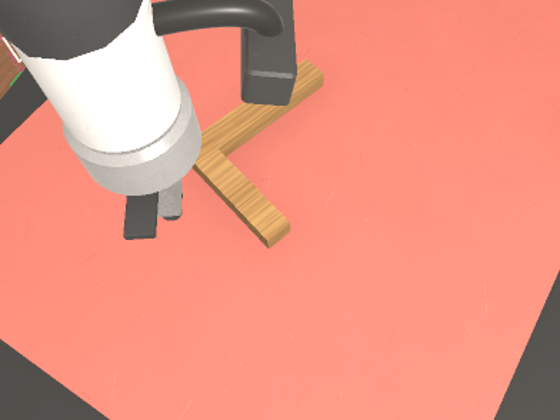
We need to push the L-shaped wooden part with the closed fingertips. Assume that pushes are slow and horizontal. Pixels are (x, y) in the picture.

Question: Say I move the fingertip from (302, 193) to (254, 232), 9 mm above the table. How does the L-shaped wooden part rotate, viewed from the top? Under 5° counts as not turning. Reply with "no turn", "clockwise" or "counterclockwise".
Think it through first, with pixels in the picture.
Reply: In the picture, it goes mostly left.
The center of mass is at (250, 145).
The push's line passes below the center of mass.
Pushing left, below the center of mass, turns it clockwise.
Answer: clockwise
